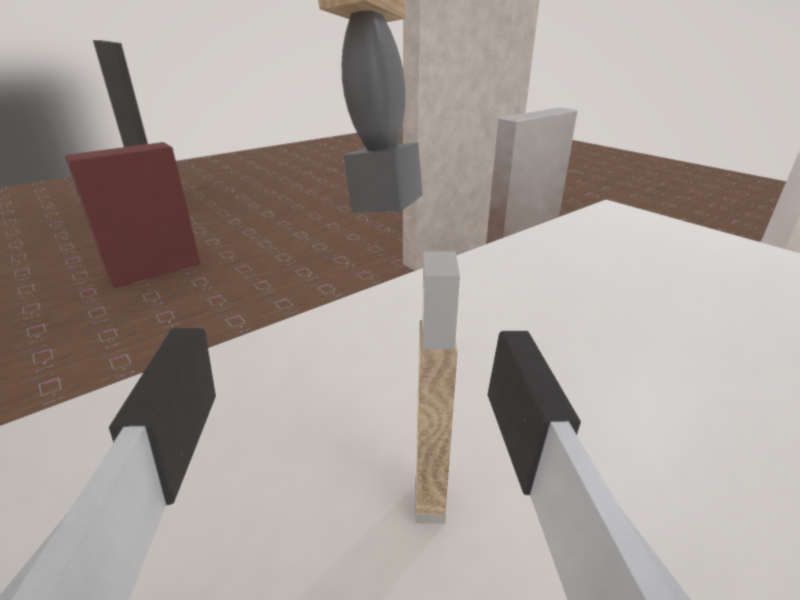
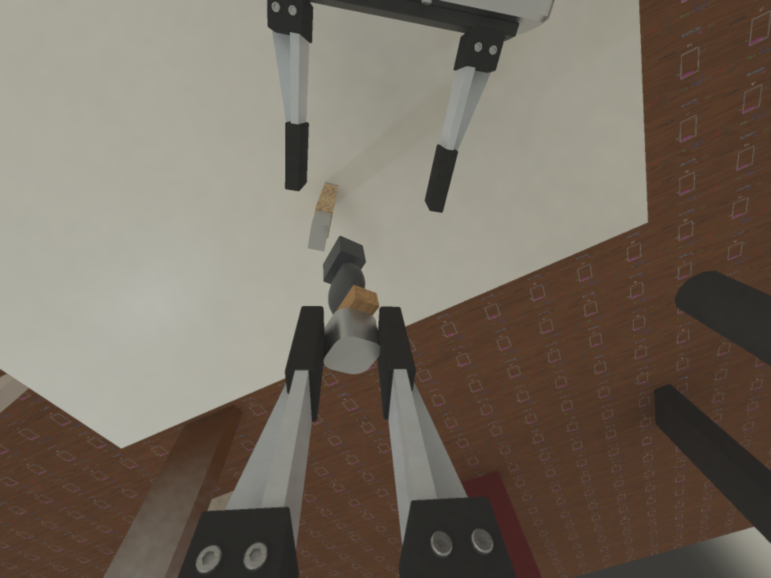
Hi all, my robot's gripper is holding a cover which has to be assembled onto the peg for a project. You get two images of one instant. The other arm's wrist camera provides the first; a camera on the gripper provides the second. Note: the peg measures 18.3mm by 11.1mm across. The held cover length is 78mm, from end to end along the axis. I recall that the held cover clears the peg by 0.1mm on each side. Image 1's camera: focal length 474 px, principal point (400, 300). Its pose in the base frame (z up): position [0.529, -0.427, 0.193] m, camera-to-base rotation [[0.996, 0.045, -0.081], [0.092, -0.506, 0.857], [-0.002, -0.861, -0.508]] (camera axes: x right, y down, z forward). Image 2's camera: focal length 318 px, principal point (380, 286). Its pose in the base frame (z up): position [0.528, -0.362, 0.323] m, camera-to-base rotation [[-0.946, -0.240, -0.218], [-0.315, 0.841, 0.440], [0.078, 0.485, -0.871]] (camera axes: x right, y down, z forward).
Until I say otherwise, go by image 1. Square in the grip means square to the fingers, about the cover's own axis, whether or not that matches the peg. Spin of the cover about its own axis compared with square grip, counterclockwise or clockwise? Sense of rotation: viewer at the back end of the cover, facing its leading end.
Clockwise
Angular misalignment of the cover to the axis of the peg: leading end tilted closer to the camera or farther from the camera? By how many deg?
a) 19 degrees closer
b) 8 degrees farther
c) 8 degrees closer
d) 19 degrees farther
c
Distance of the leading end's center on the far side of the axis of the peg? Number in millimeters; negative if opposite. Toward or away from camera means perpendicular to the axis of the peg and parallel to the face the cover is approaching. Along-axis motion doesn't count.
0.3
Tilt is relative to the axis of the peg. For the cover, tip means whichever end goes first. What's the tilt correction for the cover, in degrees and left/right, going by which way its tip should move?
6° left
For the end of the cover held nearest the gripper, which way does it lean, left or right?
left
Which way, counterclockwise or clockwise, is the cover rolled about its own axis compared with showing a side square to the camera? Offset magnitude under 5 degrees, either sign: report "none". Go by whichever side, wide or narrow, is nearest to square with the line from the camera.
Clockwise
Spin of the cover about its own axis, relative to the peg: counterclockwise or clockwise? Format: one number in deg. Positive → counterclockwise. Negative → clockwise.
-16
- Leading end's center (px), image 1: (389, 203)
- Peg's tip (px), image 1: (440, 263)
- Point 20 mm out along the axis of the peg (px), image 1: (443, 204)
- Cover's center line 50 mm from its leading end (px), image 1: (367, 20)
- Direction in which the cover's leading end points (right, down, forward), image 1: [0.11, 0.92, 0.37]
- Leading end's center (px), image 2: (342, 255)
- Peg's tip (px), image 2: (318, 237)
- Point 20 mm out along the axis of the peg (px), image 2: (315, 248)
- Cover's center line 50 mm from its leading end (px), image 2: (348, 311)
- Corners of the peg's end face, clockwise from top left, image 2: (311, 222), (329, 225), (324, 251), (307, 248)
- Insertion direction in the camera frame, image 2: [-0.08, -0.48, 0.87]
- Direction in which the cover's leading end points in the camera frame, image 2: [-0.15, -0.62, 0.77]
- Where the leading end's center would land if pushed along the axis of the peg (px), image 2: (343, 243)
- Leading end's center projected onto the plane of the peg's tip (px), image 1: (389, 261)
